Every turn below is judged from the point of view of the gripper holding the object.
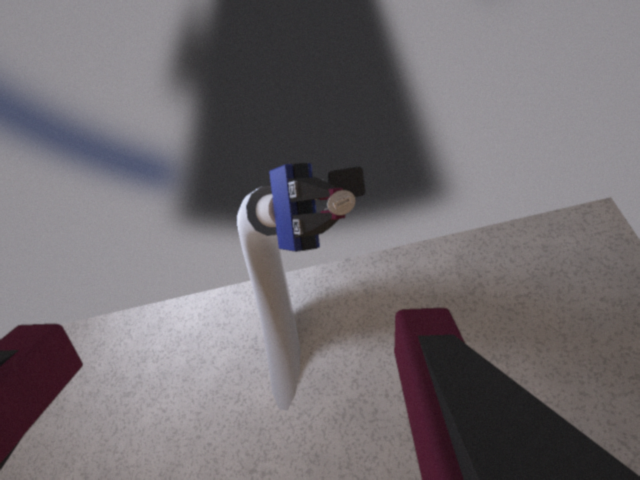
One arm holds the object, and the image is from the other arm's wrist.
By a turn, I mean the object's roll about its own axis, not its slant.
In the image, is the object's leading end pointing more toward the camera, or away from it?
toward
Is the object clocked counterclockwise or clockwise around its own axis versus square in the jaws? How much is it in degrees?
clockwise, 18.5°
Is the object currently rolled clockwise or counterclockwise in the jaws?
clockwise
